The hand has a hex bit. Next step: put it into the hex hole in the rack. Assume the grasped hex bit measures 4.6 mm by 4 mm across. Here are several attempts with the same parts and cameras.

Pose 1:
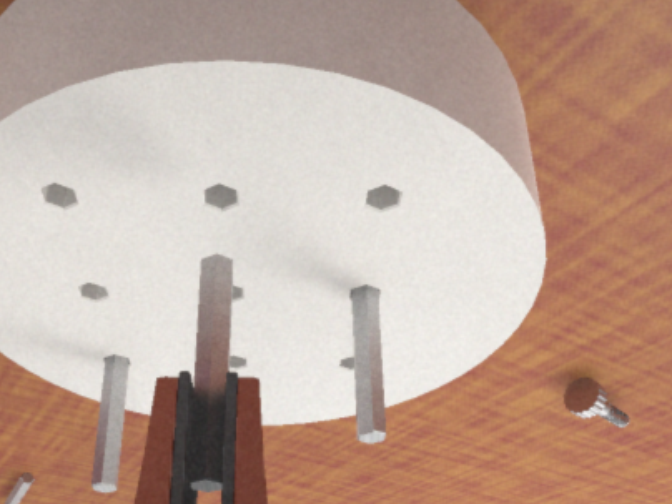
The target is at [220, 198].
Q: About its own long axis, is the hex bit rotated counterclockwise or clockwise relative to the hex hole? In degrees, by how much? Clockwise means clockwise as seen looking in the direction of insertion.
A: 0°
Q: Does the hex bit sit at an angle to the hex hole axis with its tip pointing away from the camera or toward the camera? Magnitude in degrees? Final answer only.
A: 0°
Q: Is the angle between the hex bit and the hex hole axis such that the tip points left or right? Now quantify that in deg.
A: 0°
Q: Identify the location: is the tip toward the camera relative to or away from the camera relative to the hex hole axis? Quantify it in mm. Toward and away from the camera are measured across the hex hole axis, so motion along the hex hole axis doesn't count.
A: 0 mm
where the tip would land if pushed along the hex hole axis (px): [220, 198]
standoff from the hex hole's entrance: 11 mm

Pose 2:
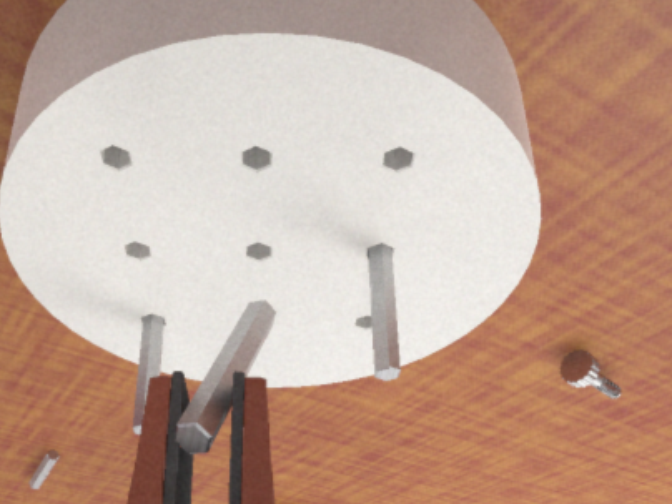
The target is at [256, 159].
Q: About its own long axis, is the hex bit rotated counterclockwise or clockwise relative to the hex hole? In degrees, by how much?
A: 10° clockwise
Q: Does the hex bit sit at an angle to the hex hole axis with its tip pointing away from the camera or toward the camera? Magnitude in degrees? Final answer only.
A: 28° away
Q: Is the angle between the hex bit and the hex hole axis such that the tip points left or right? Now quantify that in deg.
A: 14° right
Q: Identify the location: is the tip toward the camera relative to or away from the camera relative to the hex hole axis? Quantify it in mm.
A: 0 mm
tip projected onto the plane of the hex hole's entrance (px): [264, 159]
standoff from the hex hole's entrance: 28 mm

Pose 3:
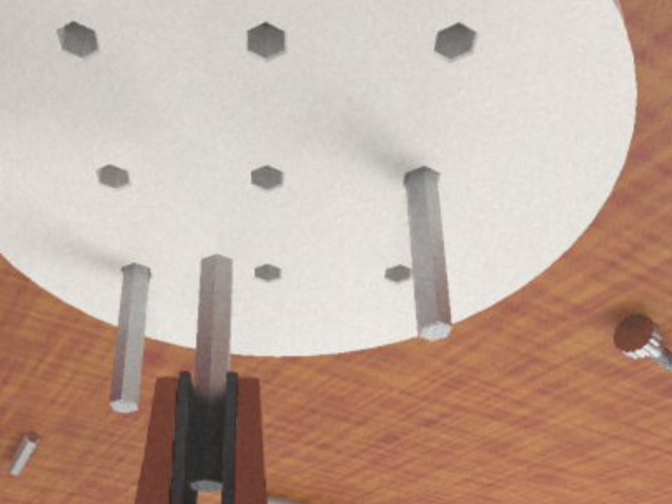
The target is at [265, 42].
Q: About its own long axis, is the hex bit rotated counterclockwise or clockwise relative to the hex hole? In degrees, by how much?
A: 0°
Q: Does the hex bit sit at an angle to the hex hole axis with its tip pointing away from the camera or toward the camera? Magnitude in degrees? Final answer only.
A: 0°
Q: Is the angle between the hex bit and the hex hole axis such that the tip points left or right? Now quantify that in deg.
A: 0°
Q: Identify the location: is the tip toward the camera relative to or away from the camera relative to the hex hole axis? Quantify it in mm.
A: 20 mm away
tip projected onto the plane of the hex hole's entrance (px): [222, 162]
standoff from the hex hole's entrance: 17 mm

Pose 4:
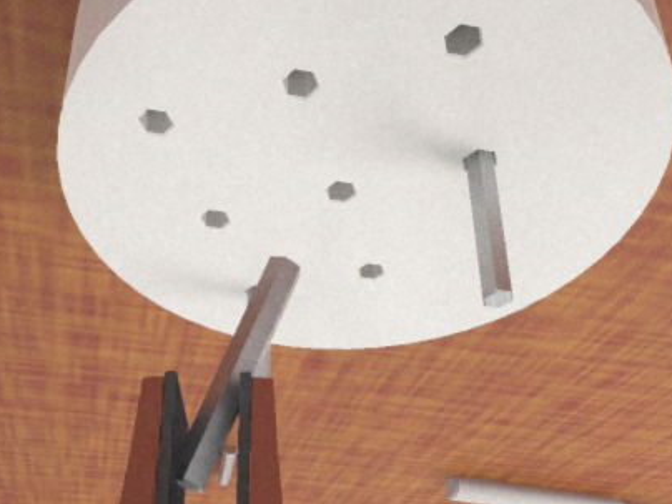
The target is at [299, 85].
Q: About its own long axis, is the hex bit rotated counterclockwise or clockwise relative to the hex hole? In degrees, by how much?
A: 19° clockwise
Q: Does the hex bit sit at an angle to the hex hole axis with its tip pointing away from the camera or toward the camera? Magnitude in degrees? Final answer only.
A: 7° toward
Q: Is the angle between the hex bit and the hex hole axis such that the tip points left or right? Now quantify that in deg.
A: 22° right
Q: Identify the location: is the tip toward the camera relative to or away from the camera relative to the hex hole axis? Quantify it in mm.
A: 3 mm away
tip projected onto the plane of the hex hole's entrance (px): [286, 102]
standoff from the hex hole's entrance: 28 mm

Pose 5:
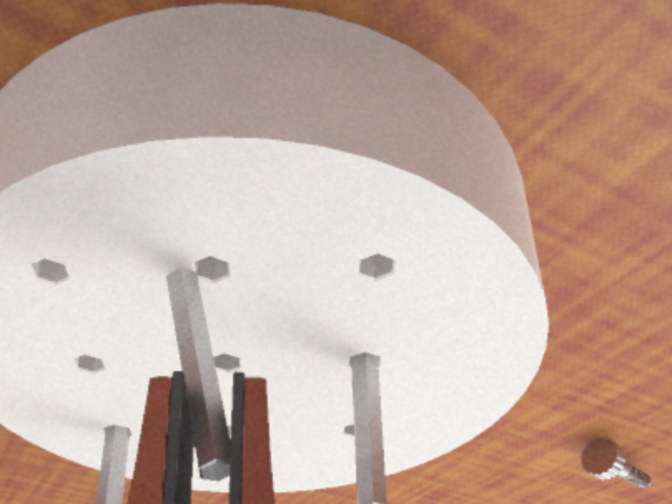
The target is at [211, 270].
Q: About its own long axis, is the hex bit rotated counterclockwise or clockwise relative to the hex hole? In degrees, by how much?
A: 2° clockwise
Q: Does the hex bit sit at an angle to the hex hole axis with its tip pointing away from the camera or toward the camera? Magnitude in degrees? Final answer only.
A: 8° away
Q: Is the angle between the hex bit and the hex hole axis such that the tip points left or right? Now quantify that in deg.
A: 11° left
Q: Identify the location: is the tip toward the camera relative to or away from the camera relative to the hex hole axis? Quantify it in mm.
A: 1 mm away
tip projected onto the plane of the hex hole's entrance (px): [182, 270]
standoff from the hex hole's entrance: 1 mm

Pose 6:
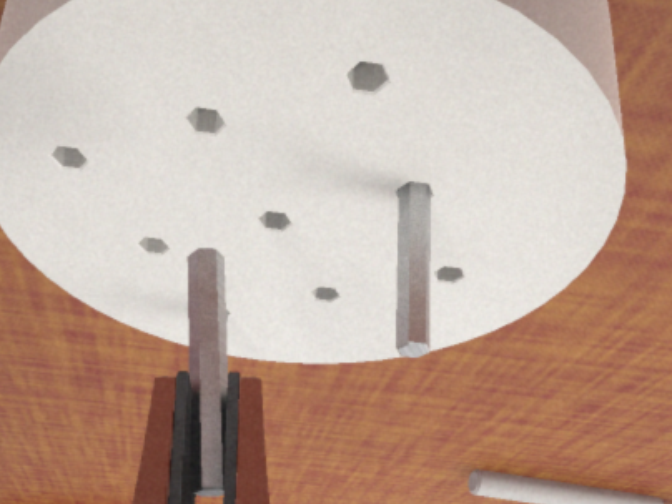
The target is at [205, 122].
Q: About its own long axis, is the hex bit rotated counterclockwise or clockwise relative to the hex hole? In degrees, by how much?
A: 2° clockwise
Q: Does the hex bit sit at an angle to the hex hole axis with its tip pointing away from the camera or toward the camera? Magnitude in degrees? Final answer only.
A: 3° toward
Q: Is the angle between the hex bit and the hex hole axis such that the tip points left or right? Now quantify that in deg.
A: 7° left
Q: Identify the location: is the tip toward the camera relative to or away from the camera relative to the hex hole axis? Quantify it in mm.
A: 3 mm away
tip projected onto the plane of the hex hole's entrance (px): [219, 142]
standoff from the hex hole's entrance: 18 mm

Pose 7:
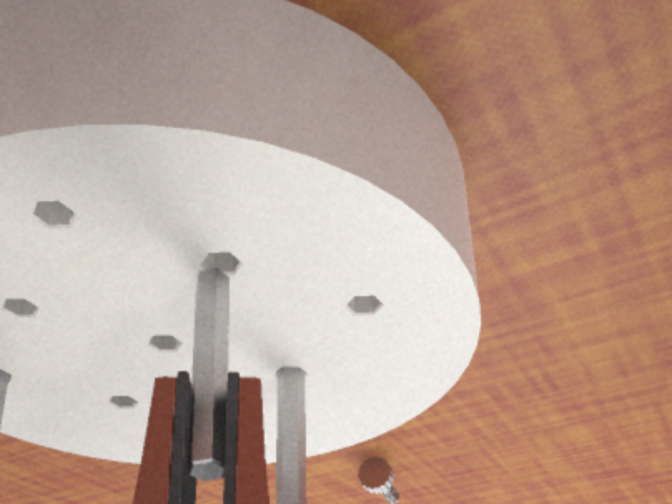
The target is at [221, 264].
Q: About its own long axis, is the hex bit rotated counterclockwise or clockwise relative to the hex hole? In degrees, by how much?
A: 10° counterclockwise
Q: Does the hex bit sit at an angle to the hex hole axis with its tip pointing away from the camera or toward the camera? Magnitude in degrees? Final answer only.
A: 12° away
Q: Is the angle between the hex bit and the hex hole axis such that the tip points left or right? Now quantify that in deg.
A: 1° left
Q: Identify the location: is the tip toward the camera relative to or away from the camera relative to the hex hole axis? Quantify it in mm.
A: 3 mm away
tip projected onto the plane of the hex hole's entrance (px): [213, 275]
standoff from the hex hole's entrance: 1 mm

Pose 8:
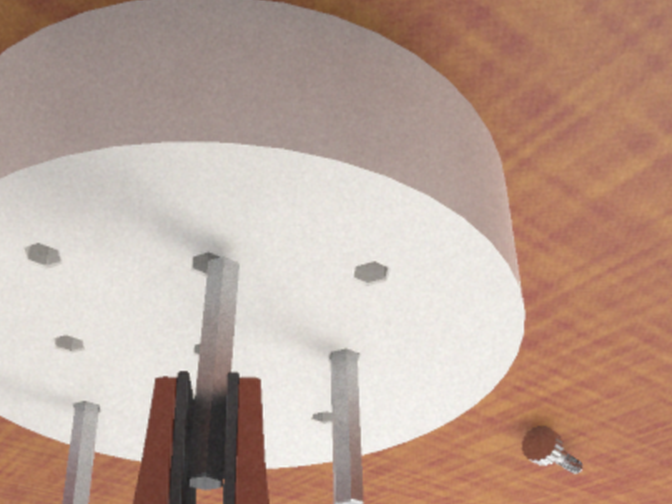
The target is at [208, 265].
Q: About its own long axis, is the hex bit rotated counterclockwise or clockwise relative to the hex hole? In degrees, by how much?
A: 0°
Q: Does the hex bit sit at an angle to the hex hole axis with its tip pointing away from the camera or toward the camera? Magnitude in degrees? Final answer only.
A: 2° away
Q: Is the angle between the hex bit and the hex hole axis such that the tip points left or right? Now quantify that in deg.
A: 2° right
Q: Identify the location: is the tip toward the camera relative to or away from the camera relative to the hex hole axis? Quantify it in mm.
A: 2 mm toward
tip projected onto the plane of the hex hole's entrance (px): [224, 255]
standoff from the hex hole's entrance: 2 mm
